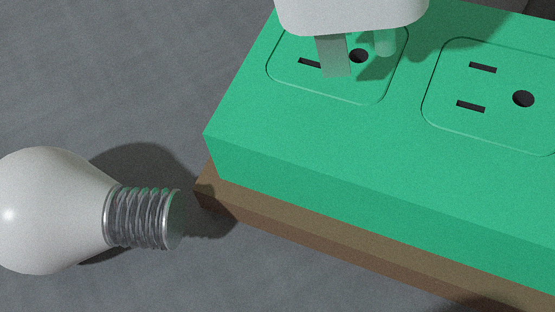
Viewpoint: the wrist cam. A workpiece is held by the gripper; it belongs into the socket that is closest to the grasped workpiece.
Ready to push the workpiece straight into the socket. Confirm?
No. Tilt the workpiece's tail end 7° to the right, pivoting on its tip. Twist it 19° clockwise, as seen from its tail end. Move the workpiece 5.6 mm to the left and 11.3 mm further from the camera. Then push it straight in.
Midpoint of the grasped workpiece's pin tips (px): (360, 53)
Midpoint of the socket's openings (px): (337, 50)
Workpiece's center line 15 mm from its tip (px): (353, 4)
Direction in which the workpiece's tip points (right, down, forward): [0.22, 0.53, 0.82]
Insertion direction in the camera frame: [0.09, 0.50, 0.86]
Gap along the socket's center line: 12.0 mm
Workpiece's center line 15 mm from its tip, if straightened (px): (363, 5)
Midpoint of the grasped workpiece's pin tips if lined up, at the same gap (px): (337, 17)
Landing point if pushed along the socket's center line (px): (358, 84)
